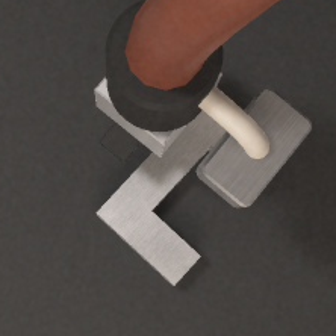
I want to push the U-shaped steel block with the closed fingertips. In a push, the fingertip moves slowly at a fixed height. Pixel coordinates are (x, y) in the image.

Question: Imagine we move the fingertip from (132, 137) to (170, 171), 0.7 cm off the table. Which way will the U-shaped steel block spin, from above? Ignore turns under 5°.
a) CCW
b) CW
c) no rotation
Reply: c
